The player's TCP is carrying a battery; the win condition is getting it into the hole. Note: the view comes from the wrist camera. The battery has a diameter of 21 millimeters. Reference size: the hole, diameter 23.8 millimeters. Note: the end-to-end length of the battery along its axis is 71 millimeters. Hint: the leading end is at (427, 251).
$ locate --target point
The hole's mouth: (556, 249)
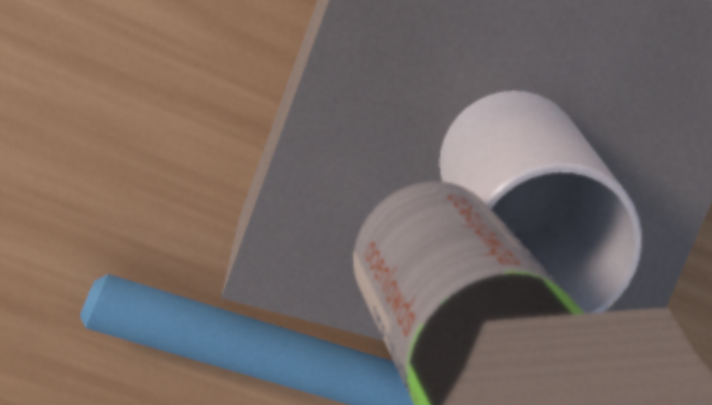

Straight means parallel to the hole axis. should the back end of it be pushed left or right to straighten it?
left

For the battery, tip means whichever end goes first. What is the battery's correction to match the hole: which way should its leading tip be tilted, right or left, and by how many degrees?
Right, 9 degrees

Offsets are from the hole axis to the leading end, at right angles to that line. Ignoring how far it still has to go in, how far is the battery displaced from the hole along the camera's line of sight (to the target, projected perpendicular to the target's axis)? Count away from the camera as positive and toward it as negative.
-7.5 mm

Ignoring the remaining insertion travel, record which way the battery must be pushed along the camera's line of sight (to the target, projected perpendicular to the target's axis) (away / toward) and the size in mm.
Away, 7.5 mm

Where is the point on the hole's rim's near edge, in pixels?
(532, 177)

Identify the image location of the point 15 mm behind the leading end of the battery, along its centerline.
(455, 293)

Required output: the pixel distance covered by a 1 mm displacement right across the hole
6.8

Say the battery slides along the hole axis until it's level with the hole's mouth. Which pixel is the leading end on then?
(426, 247)

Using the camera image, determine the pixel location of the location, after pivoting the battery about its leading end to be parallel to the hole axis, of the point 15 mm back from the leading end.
(437, 297)
